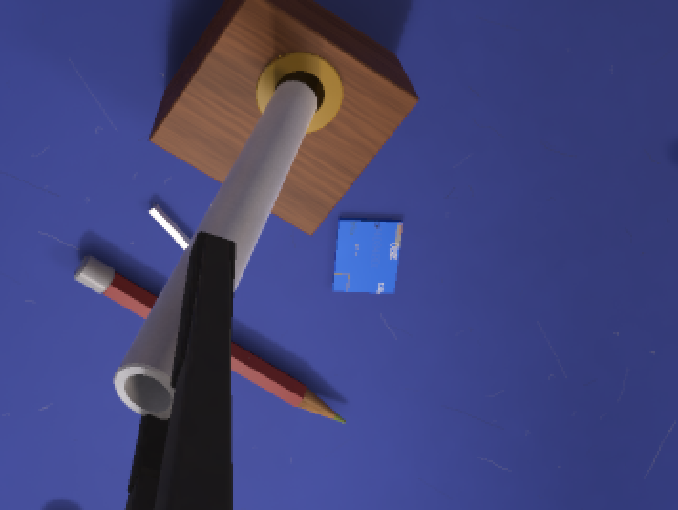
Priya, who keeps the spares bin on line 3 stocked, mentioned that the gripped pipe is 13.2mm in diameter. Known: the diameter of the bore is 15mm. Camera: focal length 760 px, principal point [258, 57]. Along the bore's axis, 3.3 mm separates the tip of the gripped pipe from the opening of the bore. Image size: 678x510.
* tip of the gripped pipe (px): [295, 100]
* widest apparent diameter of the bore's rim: 51 px
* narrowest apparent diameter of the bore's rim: 47 px
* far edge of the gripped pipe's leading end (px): [298, 120]
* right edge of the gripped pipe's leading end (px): [317, 101]
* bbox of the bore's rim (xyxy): [274, 70, 324, 117]
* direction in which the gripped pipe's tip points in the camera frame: [0.28, -0.43, 0.86]
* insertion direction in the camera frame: [0.00, -0.32, 0.95]
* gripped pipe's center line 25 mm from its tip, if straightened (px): [299, 136]
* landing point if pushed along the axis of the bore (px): [294, 96]
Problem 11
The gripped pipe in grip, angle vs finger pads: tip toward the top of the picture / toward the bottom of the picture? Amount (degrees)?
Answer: 12° up
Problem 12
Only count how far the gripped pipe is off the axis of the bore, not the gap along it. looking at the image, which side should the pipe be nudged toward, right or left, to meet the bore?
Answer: right
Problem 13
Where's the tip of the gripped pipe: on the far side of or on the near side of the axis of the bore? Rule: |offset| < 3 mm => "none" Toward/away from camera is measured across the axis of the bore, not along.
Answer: none
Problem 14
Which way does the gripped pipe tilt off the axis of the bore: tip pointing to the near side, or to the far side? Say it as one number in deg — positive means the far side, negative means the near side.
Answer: -5
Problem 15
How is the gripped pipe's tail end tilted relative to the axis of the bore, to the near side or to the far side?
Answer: far side
